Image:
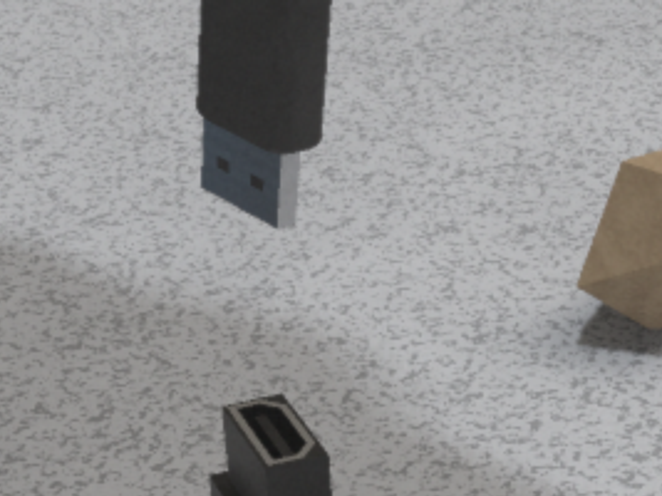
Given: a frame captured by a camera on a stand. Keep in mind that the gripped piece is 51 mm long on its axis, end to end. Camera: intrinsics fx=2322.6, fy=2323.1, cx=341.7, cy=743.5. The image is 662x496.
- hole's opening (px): [273, 429]
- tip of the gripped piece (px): [253, 206]
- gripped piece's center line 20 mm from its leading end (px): [263, 31]
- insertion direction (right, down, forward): [0.06, 0.81, 0.58]
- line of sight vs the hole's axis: 62°
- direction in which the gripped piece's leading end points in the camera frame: [-0.08, 0.82, 0.57]
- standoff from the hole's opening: 26.4 mm
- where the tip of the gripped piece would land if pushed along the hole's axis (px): [272, 413]
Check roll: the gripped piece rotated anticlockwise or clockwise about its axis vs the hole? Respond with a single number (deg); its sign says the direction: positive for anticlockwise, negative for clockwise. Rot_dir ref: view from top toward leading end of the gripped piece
21
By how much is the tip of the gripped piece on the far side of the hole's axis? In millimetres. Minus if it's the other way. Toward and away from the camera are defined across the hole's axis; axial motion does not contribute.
4.2
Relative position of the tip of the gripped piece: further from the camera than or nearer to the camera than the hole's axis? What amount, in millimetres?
further, 4.2 mm
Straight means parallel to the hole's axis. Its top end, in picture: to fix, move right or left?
left
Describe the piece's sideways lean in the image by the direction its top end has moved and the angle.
Right, 8°
